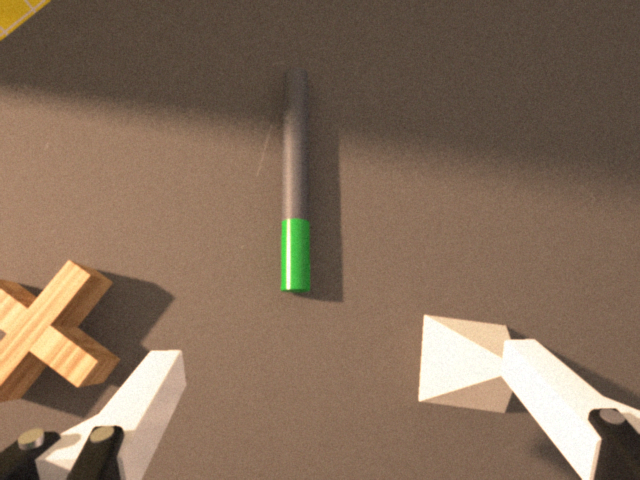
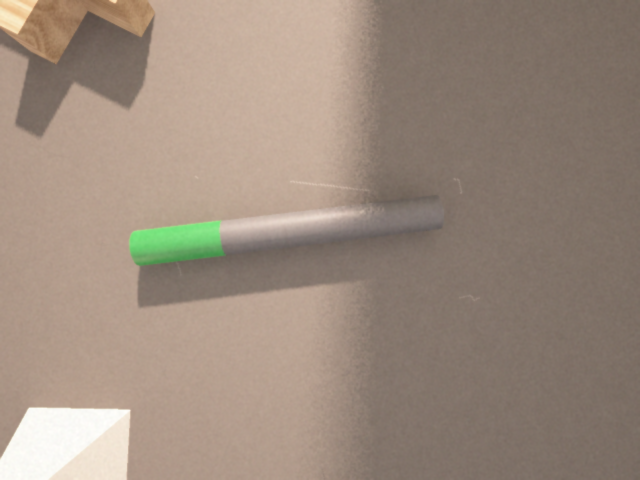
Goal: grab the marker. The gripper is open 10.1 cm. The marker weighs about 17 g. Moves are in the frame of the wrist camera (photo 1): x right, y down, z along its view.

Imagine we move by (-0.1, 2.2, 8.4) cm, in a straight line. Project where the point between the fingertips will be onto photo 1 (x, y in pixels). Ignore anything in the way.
(332, 356)

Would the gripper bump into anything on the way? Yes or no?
Yes

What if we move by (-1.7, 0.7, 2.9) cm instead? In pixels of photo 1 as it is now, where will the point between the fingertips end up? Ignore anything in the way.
(297, 358)

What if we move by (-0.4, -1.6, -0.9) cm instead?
(332, 320)

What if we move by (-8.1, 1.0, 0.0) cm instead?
(89, 395)

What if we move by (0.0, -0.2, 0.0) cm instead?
(345, 358)
